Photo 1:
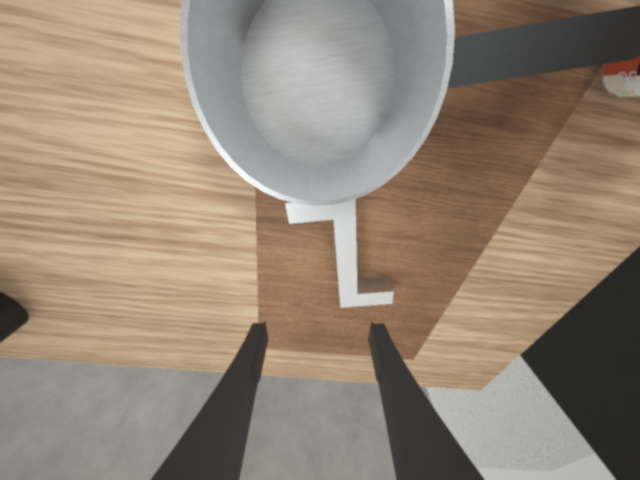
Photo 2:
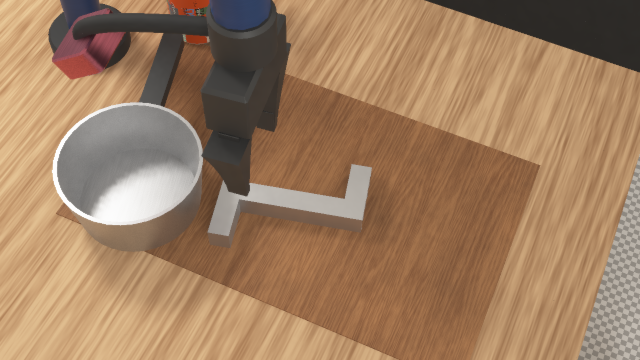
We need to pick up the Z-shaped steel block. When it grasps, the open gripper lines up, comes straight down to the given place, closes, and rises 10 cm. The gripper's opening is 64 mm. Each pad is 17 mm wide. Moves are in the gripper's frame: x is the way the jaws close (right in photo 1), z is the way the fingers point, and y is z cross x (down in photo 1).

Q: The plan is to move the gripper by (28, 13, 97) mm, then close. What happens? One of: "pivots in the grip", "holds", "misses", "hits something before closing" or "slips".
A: misses

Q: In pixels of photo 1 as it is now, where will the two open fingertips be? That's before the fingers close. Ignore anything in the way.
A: (314, 255) and (377, 255)

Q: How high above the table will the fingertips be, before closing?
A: 29 mm

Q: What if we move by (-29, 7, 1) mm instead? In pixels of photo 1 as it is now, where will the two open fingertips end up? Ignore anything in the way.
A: (223, 335) and (322, 335)

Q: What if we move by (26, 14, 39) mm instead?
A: (311, 298) and (390, 298)
